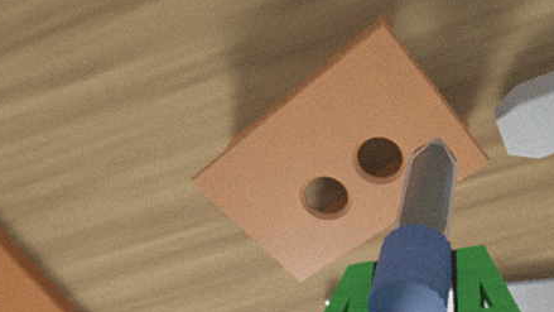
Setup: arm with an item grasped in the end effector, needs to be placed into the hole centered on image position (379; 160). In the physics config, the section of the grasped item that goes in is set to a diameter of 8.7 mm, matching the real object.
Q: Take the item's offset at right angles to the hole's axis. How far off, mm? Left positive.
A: -10.8 mm

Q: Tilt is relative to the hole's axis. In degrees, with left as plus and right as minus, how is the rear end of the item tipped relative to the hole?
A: +3.5°

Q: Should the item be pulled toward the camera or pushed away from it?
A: pushed

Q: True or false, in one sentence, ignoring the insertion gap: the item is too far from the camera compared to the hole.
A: False, it is not too far from the camera.

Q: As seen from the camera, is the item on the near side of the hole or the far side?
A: near

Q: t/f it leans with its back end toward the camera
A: false

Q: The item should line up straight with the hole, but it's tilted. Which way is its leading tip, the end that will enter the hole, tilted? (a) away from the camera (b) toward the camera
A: b
